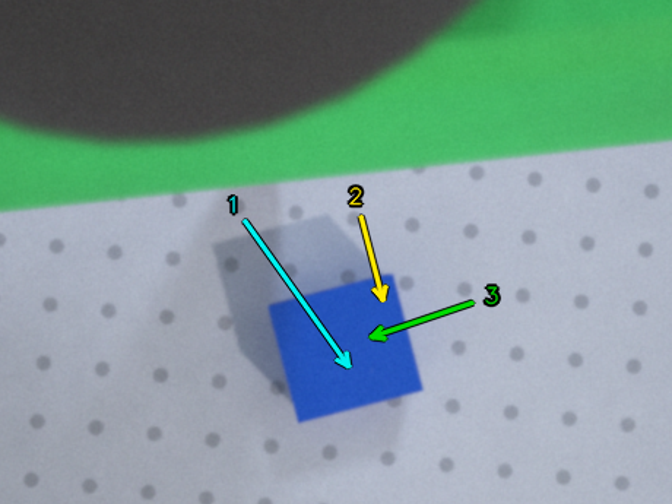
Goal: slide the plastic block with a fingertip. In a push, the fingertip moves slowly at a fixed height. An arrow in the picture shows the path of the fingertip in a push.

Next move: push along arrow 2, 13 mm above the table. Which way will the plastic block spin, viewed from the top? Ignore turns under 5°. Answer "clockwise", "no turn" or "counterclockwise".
clockwise
